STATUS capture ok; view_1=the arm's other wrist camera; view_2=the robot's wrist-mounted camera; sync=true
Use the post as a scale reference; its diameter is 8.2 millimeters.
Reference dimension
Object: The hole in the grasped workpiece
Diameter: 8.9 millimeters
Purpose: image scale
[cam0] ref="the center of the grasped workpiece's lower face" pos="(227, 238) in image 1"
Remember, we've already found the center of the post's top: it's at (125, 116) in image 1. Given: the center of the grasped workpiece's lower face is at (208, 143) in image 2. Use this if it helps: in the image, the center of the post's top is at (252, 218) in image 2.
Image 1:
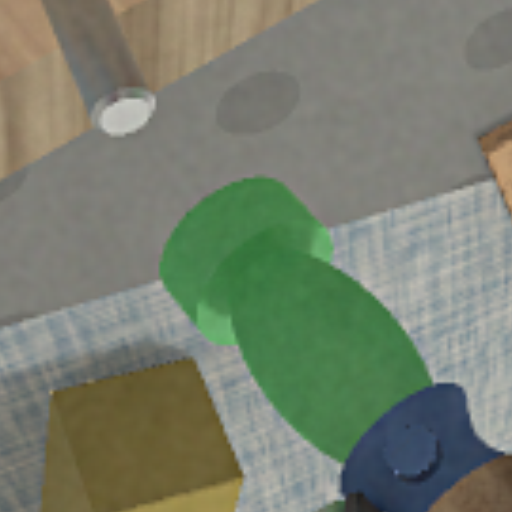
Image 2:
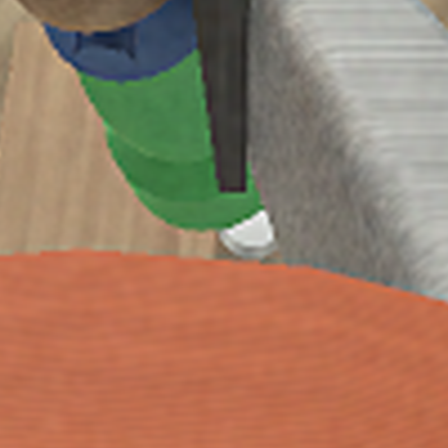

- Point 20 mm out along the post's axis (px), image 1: (178, 237)
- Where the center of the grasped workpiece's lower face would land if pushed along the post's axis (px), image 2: (203, 224)
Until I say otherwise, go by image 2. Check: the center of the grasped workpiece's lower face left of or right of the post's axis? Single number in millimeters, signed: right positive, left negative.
-5.3
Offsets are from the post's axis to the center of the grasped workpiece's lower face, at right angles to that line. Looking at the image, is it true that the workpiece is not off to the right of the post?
Yes
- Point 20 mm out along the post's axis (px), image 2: (260, 152)
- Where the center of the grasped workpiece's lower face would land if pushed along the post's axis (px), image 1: (158, 89)
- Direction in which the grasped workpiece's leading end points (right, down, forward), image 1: [-0.62, -0.59, 0.51]
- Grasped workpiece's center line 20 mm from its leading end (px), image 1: (326, 352)
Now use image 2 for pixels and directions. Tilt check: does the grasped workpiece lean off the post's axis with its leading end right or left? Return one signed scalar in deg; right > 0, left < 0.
13
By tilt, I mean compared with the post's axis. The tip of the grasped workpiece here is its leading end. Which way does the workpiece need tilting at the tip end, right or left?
Left
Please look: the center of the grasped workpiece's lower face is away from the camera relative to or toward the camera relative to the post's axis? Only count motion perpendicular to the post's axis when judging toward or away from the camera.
Toward
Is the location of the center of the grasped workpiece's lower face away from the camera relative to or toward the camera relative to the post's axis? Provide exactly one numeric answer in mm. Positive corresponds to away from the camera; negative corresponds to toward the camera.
-1.5
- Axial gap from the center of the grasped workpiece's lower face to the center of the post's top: 24.5 mm
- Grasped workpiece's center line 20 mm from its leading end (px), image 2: (165, 60)
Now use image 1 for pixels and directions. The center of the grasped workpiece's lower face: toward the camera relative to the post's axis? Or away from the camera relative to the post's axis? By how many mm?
2.3 mm toward
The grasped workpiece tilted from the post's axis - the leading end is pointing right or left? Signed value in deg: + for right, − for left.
-13
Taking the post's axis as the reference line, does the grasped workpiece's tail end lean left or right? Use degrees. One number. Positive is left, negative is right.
-13
